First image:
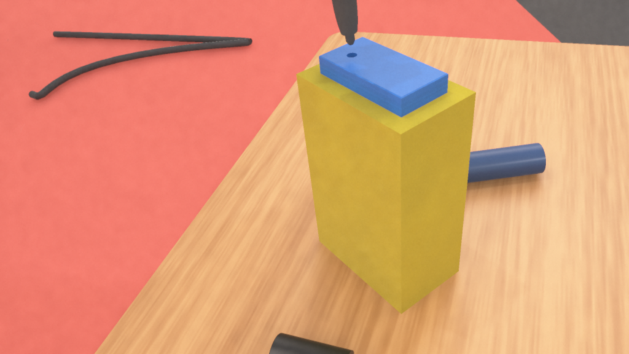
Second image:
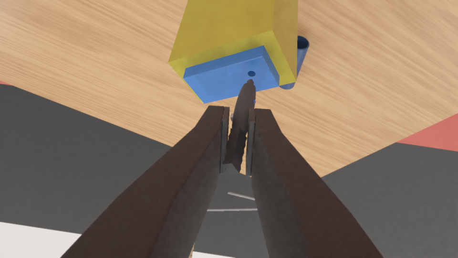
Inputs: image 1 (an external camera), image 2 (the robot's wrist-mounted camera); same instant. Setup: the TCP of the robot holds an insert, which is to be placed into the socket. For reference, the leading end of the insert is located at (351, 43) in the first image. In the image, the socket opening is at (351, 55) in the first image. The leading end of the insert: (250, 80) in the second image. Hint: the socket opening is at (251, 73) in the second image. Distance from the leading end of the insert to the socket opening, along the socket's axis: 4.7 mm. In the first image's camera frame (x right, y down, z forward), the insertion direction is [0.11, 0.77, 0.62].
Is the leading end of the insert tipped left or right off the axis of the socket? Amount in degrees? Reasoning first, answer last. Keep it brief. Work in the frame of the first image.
Leading end at (351, 43)
10 mm back along its center line: (347, 20)
If it were straight, that would be at (349, 18)
The difference has a component of 2.1 px left
At about 2.71 px/mm, that's 2.1 / 2.71 = 0.8 mm
Its rear end leans asin(0.8 / 10) = 5° that way, so its leading end points right
=> Right, 5°
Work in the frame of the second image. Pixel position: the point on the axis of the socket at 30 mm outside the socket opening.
(245, 121)
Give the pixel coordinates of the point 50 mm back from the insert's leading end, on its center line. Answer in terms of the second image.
(232, 162)
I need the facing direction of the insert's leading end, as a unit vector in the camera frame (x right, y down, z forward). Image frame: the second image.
[0.19, -0.75, 0.63]
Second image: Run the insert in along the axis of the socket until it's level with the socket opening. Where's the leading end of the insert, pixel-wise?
(251, 73)
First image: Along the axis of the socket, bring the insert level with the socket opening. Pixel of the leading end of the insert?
(351, 55)
